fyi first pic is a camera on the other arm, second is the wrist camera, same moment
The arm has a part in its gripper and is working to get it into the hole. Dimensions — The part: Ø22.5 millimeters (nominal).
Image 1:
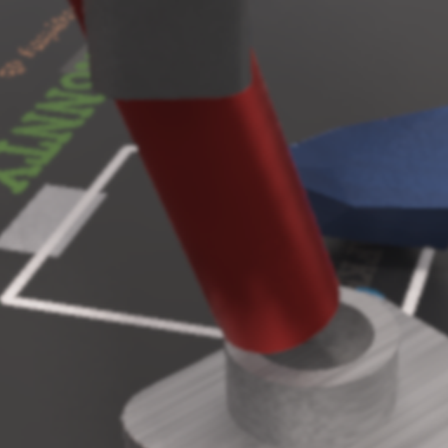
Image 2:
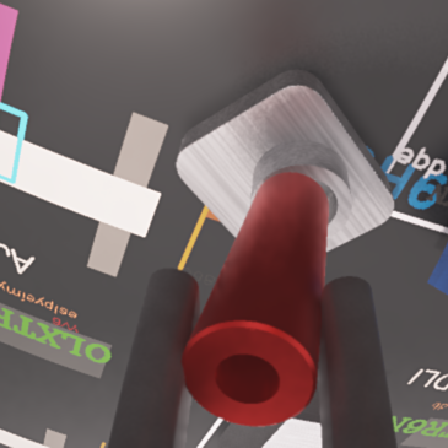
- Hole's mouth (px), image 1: [312, 332]
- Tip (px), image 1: [279, 306]
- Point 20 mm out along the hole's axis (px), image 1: [313, 240]
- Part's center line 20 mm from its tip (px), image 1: [245, 223]
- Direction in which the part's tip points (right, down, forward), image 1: [0.22, 0.73, 0.64]
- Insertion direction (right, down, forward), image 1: [-0.05, 0.85, 0.53]
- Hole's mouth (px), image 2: [301, 207]
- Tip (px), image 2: [291, 208]
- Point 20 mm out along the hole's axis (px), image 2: [303, 249]
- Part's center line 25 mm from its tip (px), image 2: [282, 241]
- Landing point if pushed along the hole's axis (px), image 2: [290, 190]
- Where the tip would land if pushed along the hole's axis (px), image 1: [279, 346]

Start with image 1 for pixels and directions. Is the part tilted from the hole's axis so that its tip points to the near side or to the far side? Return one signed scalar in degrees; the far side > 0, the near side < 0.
8

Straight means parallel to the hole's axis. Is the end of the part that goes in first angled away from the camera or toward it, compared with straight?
away

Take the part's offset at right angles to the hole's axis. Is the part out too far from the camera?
No

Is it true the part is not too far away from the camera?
Yes

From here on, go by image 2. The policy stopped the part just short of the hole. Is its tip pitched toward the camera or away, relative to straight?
Its tip is pitched away from the camera.
